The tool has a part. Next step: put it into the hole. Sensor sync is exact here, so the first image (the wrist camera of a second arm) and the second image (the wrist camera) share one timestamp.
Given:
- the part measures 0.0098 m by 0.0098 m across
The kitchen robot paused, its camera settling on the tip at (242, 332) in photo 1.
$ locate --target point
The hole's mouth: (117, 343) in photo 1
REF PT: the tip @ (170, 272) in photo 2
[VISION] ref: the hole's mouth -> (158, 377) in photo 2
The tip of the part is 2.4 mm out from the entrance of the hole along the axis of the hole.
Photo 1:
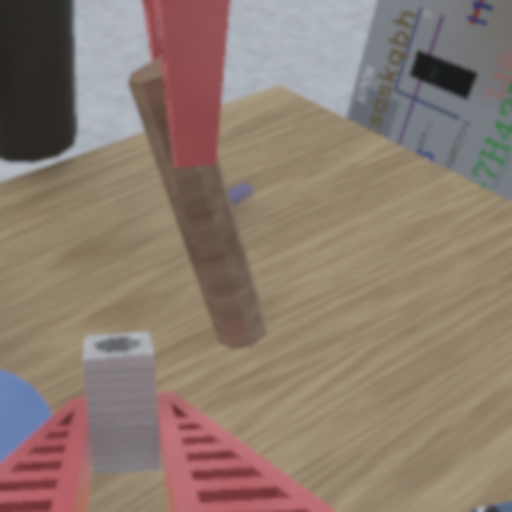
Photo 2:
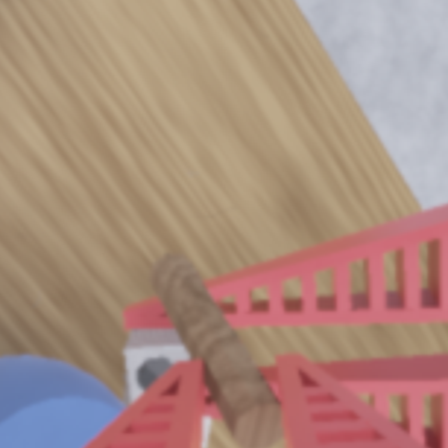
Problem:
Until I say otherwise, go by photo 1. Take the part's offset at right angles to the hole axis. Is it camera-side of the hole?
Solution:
Yes.

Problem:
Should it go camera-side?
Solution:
No.

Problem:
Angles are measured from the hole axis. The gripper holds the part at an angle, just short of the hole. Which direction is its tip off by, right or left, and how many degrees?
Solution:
Right, 15 degrees

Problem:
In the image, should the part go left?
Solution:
Yes

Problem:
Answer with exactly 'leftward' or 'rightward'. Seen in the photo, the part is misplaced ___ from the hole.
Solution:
rightward

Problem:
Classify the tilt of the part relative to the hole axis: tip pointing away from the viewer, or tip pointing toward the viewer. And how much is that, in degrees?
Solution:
20° away

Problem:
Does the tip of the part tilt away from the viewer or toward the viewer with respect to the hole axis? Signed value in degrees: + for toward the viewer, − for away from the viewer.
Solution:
-20

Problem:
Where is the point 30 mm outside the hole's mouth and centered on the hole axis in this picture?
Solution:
(106, 206)

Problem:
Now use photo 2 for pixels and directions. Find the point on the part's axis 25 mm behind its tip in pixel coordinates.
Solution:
(204, 330)

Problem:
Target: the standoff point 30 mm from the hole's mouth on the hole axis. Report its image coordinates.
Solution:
(146, 431)

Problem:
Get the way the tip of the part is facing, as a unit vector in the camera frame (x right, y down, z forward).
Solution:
[-0.30, -0.45, 0.84]

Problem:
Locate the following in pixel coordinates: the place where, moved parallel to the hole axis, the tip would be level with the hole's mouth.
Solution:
(171, 270)

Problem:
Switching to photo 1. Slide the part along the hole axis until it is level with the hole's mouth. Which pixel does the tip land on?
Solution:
(242, 343)
